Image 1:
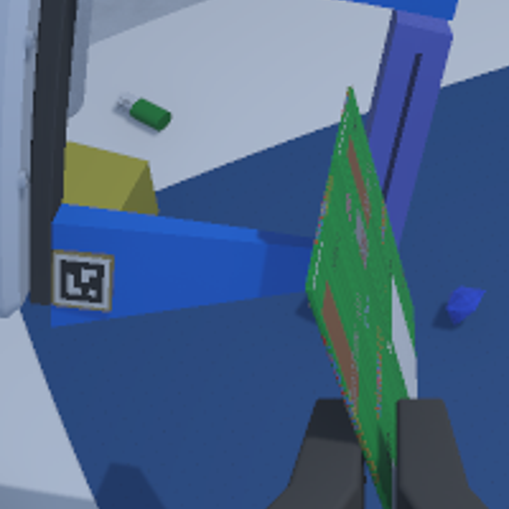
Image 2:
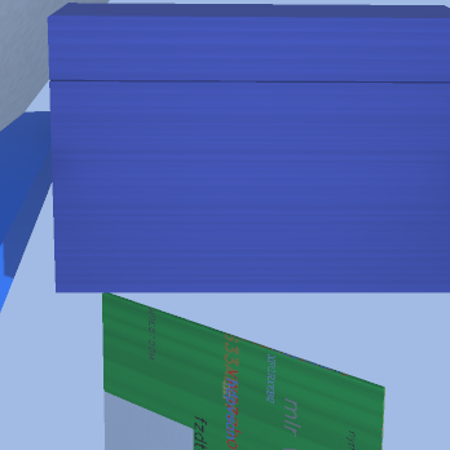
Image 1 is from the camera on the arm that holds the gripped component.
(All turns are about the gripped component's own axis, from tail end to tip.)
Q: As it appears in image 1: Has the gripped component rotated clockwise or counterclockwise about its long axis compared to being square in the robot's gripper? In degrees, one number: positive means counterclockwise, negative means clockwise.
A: 14
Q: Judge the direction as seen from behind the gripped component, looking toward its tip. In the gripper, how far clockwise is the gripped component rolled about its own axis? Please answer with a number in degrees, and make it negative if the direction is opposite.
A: -14
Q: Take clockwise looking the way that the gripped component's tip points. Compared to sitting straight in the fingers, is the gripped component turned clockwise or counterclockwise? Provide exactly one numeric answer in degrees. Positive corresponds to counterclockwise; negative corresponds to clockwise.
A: 14
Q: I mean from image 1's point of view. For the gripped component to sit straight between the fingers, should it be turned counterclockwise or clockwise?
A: clockwise
